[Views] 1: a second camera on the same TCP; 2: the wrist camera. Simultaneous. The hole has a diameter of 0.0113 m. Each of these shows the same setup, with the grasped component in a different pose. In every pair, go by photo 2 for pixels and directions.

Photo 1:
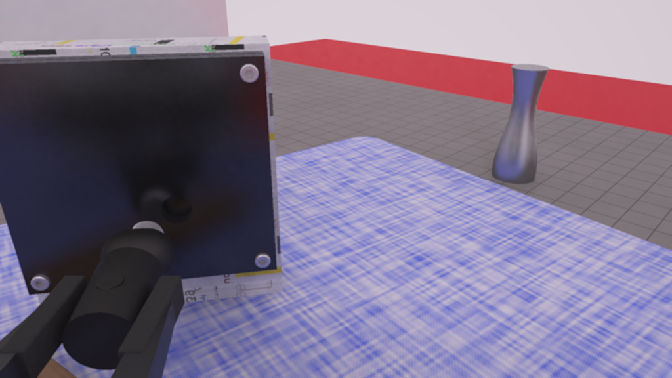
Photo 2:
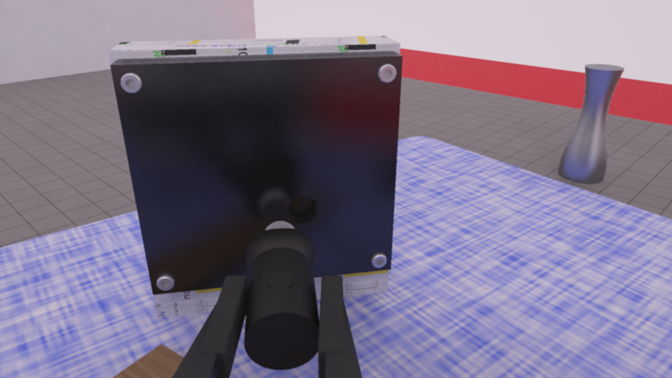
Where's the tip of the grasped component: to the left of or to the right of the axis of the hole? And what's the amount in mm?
Left, 9.7 mm

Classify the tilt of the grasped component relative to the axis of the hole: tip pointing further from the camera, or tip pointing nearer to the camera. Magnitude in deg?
Nearer, 2.4 deg

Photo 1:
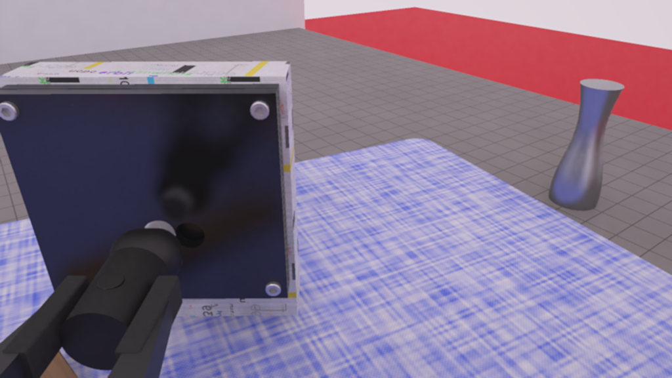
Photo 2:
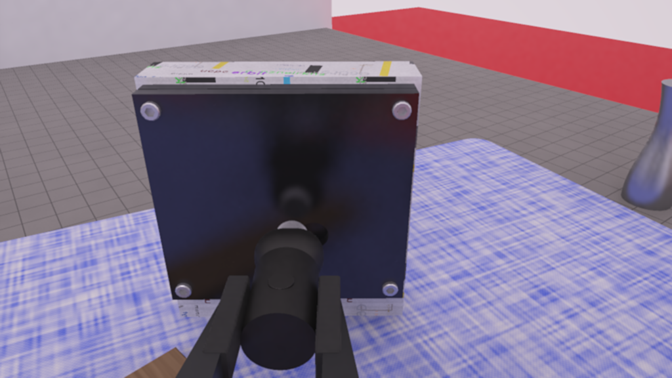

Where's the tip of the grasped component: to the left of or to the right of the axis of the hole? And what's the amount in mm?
Left, 7.8 mm

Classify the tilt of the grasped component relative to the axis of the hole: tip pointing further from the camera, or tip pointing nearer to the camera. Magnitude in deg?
Further, 0.5 deg
